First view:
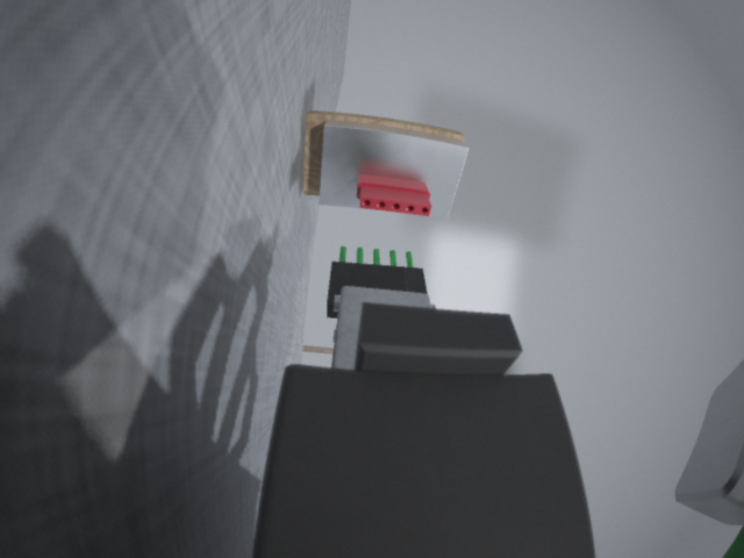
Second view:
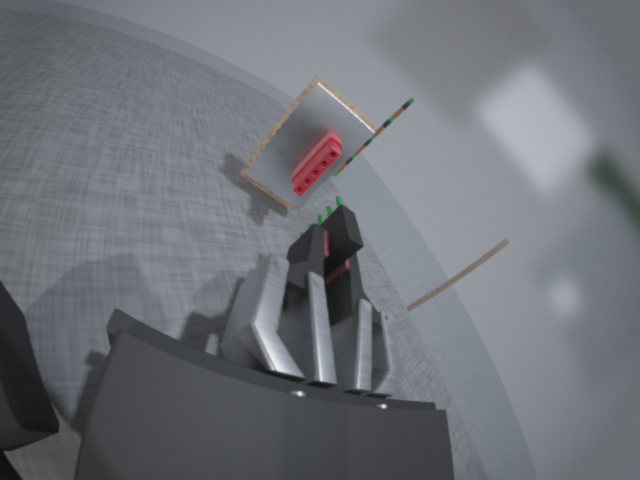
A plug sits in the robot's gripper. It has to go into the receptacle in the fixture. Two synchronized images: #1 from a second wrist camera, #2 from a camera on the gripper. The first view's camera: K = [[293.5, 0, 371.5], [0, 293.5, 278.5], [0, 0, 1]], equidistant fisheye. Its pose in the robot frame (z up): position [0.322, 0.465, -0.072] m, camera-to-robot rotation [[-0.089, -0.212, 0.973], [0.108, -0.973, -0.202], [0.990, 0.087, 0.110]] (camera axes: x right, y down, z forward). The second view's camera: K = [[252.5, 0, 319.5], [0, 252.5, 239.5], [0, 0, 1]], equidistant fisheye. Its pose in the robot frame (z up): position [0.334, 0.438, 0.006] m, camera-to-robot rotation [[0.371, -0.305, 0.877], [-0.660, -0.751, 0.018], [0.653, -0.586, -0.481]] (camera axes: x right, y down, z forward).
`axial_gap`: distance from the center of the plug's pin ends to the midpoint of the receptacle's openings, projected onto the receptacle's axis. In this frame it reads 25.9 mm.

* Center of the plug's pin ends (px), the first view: (376, 250)
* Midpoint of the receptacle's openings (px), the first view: (396, 207)
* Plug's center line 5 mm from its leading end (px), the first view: (376, 257)
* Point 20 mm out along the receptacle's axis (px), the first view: (400, 226)
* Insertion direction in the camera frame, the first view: [-0.02, -0.67, 0.74]
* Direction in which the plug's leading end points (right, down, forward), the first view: [-0.01, -0.73, 0.69]
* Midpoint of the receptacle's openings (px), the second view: (315, 173)
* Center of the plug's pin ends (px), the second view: (319, 216)
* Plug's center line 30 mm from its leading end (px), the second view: (323, 255)
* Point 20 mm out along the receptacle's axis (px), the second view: (315, 188)
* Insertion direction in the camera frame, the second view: [-0.01, -0.64, 0.77]
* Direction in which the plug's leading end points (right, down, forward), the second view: [-0.07, -0.68, 0.73]
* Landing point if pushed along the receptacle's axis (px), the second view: (319, 194)
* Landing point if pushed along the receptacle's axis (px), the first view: (374, 223)

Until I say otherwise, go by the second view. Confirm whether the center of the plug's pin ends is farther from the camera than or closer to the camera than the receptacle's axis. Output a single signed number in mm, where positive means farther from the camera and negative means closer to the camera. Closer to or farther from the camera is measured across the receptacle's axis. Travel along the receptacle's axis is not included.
15

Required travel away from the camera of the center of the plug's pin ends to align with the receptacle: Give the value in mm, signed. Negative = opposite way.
-15

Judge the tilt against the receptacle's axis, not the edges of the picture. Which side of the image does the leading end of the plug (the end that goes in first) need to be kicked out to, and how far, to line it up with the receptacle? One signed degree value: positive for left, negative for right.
-3°

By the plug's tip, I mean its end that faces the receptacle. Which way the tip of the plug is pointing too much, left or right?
It points too much to the left.

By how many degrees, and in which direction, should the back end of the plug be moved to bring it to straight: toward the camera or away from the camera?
3°, toward the camera

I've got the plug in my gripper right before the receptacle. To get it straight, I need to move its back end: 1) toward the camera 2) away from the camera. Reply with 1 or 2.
1

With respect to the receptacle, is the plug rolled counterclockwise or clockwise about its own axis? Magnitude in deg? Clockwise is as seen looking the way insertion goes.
Counterclockwise, 1 deg

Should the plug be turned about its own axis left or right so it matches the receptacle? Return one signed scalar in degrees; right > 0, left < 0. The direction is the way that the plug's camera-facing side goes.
1
